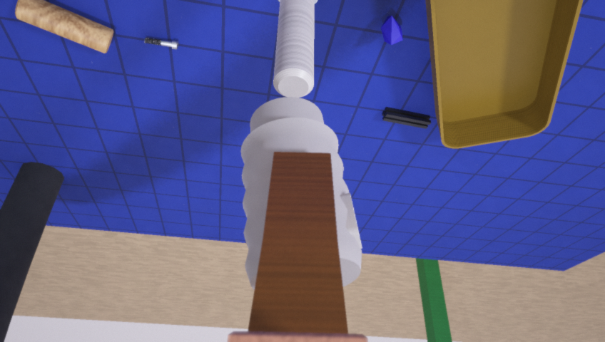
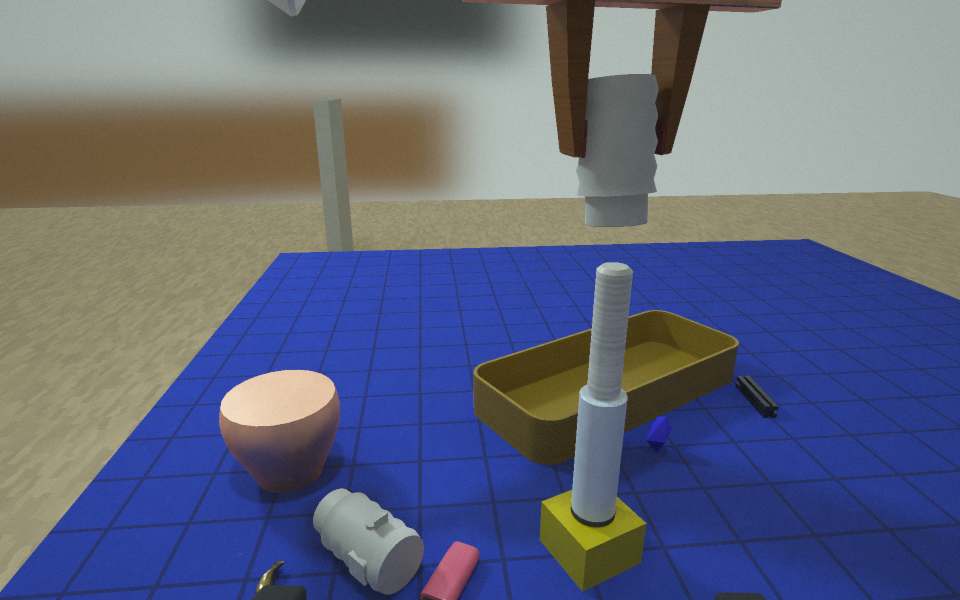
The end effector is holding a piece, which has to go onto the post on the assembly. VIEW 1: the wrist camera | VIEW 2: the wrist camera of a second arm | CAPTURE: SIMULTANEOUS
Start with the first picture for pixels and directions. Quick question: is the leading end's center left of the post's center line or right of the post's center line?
left

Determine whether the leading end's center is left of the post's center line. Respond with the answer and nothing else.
yes

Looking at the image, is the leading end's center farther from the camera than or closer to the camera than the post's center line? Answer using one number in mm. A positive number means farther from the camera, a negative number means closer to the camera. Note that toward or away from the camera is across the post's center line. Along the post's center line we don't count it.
-2.3

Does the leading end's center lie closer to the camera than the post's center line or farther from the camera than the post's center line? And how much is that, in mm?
2.3 mm closer

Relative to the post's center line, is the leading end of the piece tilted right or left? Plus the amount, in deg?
7.6° left

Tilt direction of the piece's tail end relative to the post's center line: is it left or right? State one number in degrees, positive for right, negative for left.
7.6

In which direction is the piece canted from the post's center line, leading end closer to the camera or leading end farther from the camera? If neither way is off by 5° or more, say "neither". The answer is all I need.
neither

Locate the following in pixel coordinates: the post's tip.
(293, 87)

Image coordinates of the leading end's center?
(286, 122)

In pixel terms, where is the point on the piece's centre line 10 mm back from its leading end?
(289, 144)

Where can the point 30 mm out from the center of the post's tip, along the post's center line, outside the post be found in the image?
(290, 149)

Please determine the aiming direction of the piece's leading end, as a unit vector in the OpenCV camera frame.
[-0.11, -0.81, 0.57]

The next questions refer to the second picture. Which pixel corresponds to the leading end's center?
(616, 223)

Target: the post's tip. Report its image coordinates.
(615, 266)

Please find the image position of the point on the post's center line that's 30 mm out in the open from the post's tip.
(621, 198)

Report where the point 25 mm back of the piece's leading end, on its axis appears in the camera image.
(616, 162)

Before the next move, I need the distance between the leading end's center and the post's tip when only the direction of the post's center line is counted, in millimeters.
19.9

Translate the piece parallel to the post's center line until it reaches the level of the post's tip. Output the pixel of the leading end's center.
(612, 267)

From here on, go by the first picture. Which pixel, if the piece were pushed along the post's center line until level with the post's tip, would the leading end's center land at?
(288, 82)
